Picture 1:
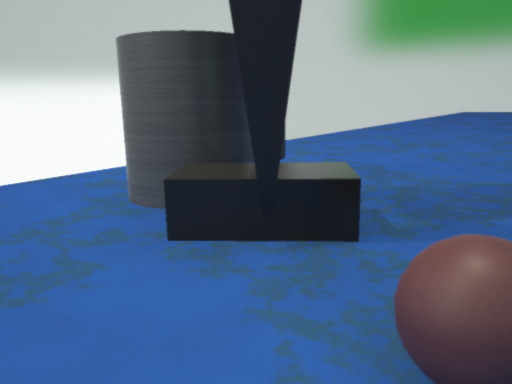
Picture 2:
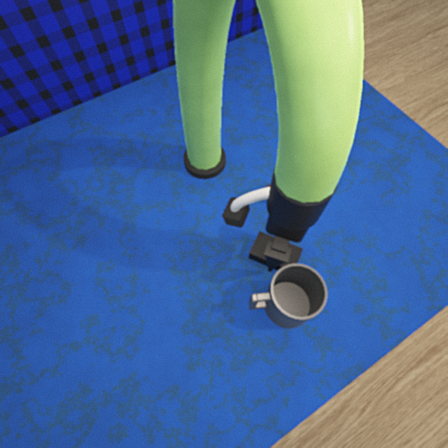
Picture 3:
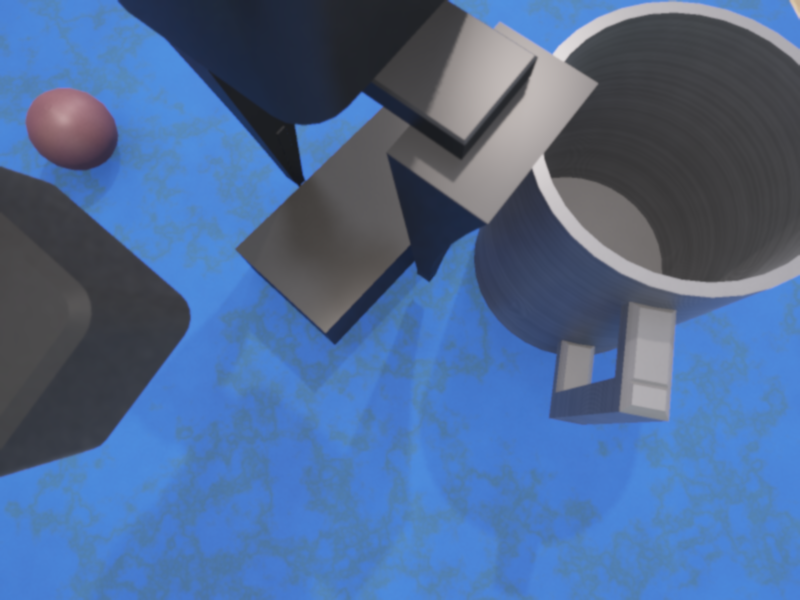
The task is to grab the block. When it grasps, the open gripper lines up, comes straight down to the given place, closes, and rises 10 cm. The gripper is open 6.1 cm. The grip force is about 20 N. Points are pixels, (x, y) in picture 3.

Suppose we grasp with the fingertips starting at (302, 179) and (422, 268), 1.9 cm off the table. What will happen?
It's held firmly, and lifts cleanly.
